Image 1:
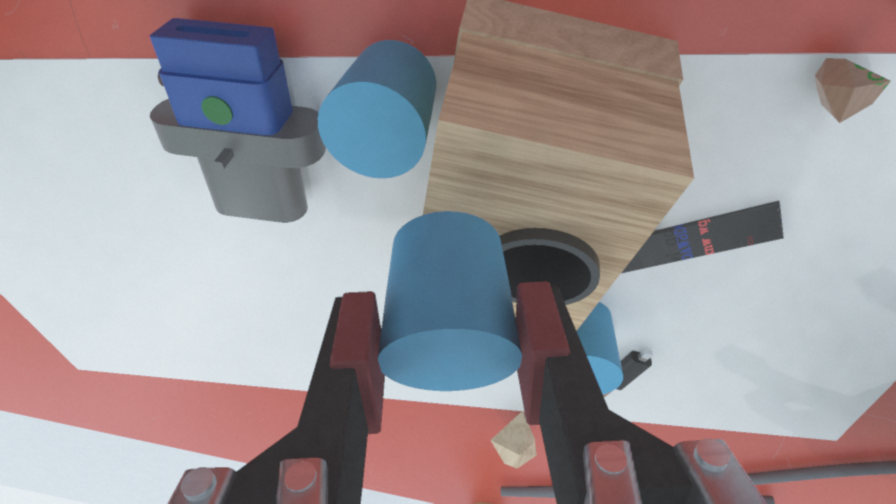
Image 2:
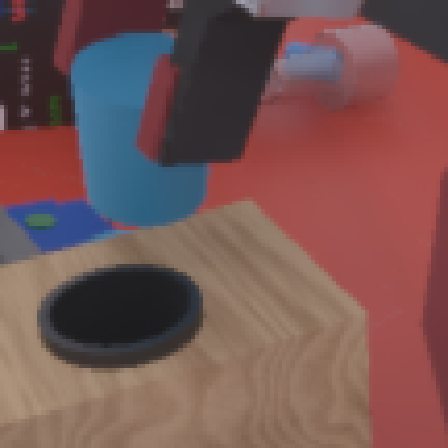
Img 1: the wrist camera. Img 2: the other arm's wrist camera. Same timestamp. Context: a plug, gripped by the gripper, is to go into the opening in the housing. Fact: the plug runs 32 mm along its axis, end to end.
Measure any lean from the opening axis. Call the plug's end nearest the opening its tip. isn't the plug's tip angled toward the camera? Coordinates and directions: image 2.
no
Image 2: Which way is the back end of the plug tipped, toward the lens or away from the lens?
Toward the lens
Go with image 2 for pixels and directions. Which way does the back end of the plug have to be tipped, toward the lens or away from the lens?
Away from the lens
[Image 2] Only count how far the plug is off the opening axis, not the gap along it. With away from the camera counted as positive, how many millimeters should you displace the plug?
-31.8 mm
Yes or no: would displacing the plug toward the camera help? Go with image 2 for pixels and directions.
Yes
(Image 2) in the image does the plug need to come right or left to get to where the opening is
left
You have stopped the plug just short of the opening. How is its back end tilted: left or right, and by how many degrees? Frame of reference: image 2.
Right, 5°
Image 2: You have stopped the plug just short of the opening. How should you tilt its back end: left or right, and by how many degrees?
Left, 5°
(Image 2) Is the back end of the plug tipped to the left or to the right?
right
